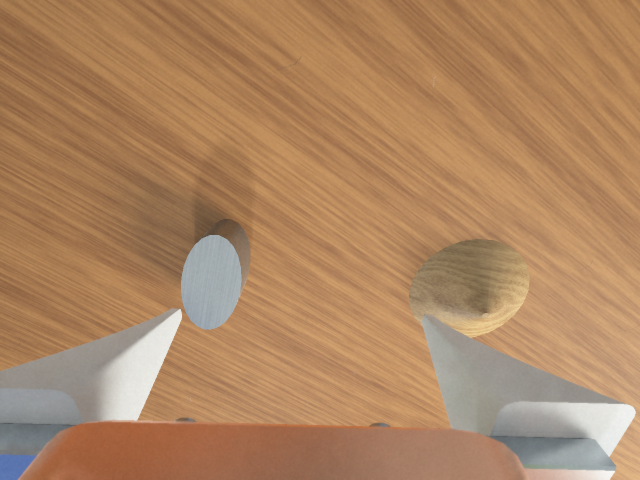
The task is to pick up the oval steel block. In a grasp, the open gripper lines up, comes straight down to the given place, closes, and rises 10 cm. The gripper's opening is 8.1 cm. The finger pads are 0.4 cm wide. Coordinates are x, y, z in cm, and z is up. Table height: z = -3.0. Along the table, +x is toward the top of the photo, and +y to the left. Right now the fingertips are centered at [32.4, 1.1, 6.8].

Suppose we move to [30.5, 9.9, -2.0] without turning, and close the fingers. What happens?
A finger hits the oval steel block on the way in.

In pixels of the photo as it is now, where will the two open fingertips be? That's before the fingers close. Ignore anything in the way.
[103, 248] and [234, 251]

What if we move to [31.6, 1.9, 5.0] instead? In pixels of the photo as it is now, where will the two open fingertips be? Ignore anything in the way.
[184, 299] and [386, 304]

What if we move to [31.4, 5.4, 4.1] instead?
[111, 292] and [299, 296]

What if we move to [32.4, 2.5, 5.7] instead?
[157, 292] and [375, 298]

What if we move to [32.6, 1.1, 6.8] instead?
[180, 308] and [423, 314]
